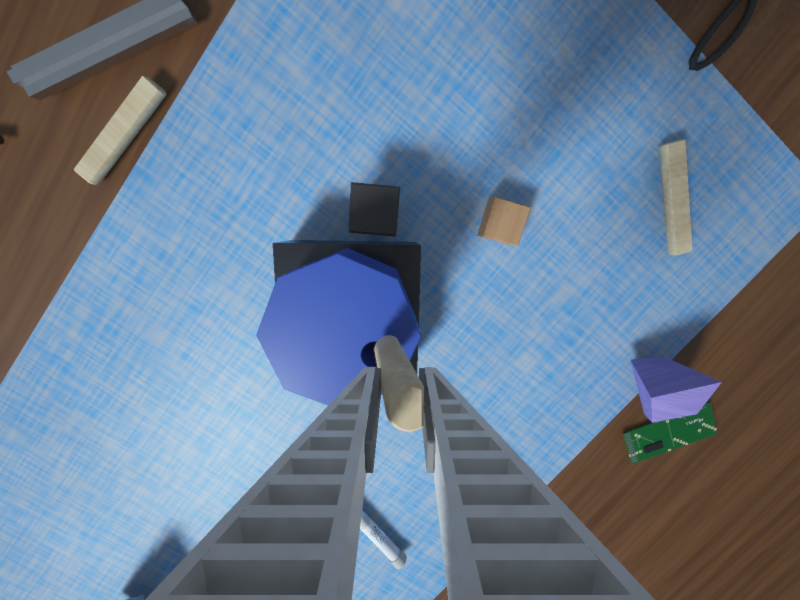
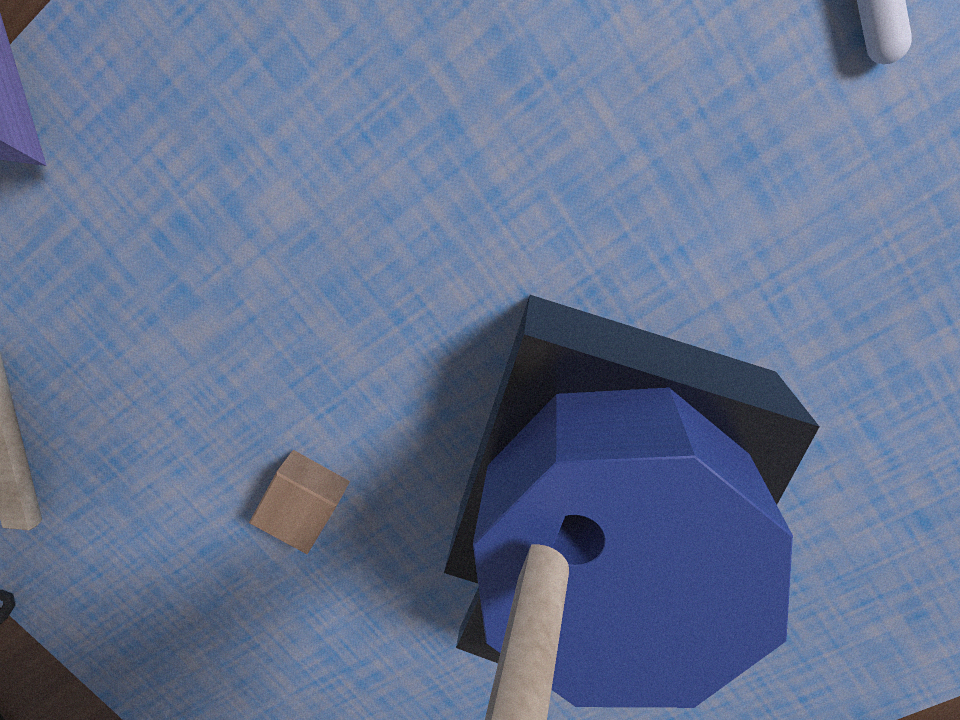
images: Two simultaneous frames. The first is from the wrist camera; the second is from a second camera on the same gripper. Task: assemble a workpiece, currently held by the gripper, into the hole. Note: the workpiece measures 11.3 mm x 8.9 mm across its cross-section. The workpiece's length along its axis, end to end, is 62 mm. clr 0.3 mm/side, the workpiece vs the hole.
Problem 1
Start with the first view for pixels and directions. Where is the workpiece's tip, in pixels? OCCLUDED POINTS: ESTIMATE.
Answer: (388, 349)
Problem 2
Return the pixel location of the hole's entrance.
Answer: (375, 355)
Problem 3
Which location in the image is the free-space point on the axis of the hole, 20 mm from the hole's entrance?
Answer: (373, 375)
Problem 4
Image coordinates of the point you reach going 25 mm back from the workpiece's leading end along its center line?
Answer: (394, 365)
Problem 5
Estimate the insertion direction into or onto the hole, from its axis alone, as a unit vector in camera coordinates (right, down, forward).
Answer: [-0.03, -0.21, 0.98]
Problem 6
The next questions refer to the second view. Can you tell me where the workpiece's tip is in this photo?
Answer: (540, 563)
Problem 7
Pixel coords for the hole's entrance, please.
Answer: (574, 540)
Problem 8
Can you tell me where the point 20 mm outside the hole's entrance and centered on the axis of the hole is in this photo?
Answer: (576, 609)
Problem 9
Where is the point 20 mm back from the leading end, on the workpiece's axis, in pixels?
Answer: (524, 646)
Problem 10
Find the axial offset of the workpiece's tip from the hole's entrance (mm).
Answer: 4.6 mm
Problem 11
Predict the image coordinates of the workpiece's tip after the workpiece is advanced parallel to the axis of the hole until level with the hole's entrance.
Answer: (541, 549)
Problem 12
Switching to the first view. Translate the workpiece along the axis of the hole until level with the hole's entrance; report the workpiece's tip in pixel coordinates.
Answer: (388, 345)
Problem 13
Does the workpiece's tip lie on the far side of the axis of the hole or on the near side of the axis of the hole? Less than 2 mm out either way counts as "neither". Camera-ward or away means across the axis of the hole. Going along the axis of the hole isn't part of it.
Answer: Near side
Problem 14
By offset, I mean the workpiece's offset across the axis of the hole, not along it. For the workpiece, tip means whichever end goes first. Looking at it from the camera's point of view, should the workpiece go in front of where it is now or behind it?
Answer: behind
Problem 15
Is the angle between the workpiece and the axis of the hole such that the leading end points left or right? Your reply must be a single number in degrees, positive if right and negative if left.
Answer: -4
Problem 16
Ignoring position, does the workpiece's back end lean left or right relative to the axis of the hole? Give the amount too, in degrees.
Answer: Right, 4 degrees
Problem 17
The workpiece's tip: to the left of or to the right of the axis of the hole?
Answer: Right
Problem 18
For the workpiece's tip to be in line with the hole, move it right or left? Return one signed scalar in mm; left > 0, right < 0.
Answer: +5.3
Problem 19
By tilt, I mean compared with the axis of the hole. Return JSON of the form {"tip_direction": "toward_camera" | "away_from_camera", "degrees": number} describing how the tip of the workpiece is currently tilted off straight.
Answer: {"tip_direction": "away_from_camera", "degrees": 8}
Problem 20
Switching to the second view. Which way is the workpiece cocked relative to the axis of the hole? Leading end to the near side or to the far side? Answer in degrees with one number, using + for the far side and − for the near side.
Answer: -6
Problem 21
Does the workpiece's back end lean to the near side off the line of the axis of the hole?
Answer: No
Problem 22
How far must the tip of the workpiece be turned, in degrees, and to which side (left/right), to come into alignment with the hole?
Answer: 7 degrees, left
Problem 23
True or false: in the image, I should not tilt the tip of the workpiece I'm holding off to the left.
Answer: False
